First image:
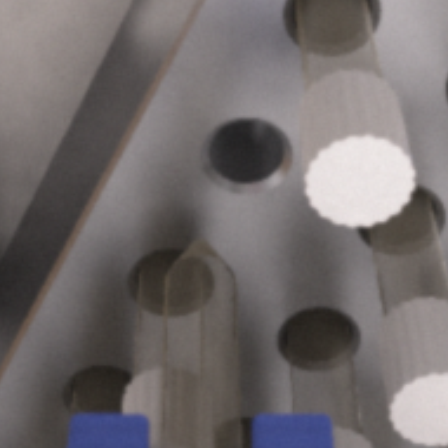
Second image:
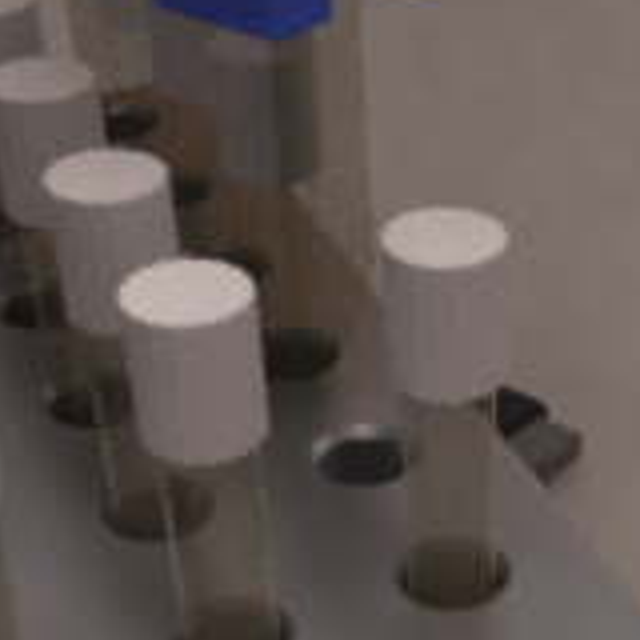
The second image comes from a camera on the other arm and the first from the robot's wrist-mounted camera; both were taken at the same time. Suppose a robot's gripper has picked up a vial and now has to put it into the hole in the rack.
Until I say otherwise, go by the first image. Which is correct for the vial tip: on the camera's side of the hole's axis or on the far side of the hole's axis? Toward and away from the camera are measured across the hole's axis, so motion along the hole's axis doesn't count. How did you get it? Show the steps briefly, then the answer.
The first image: tip at [200, 245], hole at [246, 156]
The second image: tip at [337, 345], hole at [364, 454]
Let g be the gap along the axis, d the offset away from the first image's camera, and s the offset to the right in the first image
s ≈ -6.5 mm
In the first image it looks 11.6 mm out along the axis: 0.54 g + 0.84 d + 0.03 s = 11.6
In the second image it looks 12.5 mm out along the axis: 0.83 g + 0.38 d - 0.42 s = 12.5
Solving: g = 7.6 mm, d = 9.2 mm
=> Far side

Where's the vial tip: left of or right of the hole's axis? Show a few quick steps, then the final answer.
Tip at [200, 245], hole at [246, 156]
Gap along the axis ≈ 7.8 mm
Pushed straight in, it lands at [200, 212]
Its miss has a component of 47.3 px left
Scale that way ≈ 7.33 px/mm
Offset = 47.3 / 7.33 = 6.5 mm
=> Left

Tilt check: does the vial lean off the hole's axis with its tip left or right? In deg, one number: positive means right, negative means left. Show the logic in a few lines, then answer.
Tip at [200, 245]
30 mm back along its center line: [200, 398]
If it were straight, that would be at [200, 398]
The difference has a component of 0.0 px left
At about 8.59 px/mm, that's 0.0 / 8.59 = 0.0 mm
Its tail end leans asin(0.0 / 30) = 0° that way
=> 0
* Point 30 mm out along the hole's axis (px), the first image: [253, 295]
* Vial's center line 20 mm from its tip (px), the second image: [326, 182]
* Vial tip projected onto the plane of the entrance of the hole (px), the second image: [341, 403]
